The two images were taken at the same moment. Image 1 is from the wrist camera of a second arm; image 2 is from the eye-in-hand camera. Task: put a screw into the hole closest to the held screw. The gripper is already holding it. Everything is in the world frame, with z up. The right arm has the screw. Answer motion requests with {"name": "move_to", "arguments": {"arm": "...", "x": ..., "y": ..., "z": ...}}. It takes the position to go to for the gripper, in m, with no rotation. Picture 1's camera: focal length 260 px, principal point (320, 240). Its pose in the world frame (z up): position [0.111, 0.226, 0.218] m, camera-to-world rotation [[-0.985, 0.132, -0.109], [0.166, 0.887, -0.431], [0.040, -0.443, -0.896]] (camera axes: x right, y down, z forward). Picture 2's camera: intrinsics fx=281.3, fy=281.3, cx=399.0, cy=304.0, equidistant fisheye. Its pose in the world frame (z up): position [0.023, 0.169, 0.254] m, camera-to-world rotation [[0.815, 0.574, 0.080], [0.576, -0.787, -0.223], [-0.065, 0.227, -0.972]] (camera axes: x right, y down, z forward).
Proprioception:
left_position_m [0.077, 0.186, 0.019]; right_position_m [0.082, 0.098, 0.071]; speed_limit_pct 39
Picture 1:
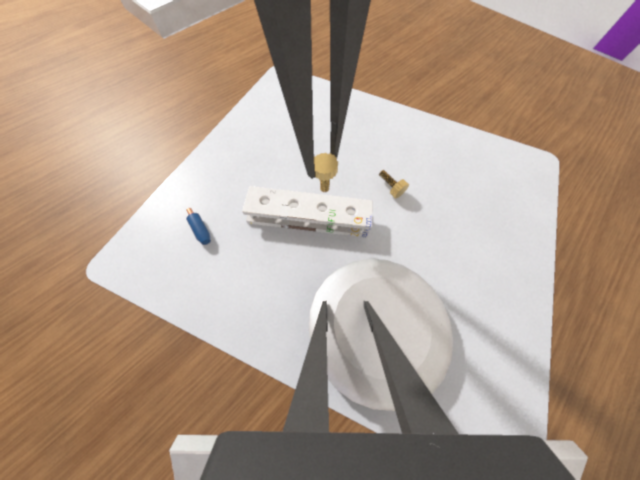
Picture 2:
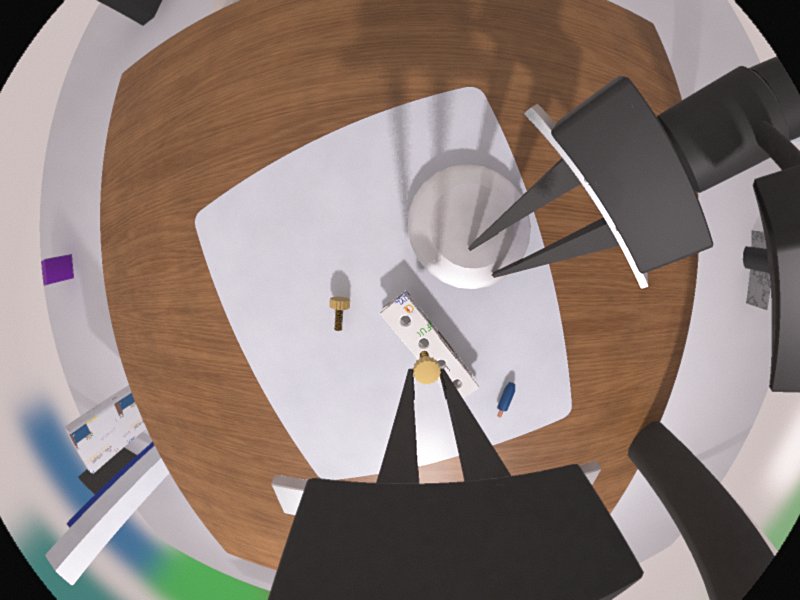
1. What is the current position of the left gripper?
[0.077, 0.186, 0.019]
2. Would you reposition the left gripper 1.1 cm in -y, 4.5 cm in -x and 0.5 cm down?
{"name": "move_to", "arguments": {"arm": "left", "x": 0.032, "y": 0.175, "z": 0.014}}
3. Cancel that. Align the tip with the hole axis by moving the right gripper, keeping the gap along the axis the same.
{"name": "move_to", "arguments": {"arm": "right", "x": 0.082, "y": 0.098, "z": 0.071}}
